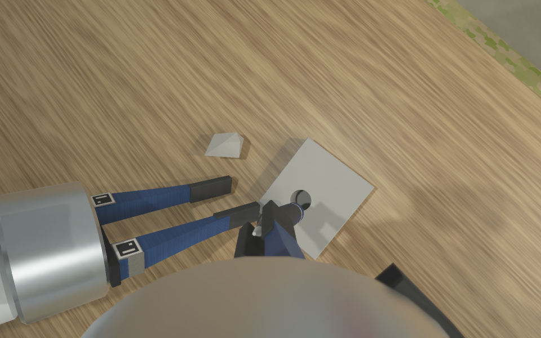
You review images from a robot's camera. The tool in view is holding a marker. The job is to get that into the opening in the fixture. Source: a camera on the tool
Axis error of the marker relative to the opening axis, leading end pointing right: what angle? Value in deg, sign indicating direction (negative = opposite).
-3
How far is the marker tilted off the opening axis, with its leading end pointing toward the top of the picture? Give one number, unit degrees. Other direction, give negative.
0
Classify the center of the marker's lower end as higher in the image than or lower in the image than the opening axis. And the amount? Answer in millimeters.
9 mm lower
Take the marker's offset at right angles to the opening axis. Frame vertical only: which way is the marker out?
Toward the bottom
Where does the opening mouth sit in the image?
[300, 200]
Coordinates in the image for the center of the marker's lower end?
[293, 212]
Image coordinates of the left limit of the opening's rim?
[290, 200]
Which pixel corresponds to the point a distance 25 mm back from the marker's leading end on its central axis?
[288, 215]
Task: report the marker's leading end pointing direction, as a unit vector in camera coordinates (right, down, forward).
[0.21, 0.04, 0.98]
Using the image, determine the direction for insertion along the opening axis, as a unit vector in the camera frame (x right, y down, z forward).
[0.26, 0.03, 0.96]
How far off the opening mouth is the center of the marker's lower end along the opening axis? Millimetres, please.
Can't tell exactly when looking along the axis: roughly 15 to 48 mm. A look from the side would settle it.
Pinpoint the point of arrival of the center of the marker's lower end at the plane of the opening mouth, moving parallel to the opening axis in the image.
[299, 210]
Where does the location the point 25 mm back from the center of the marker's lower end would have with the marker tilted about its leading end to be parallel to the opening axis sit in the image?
[286, 215]
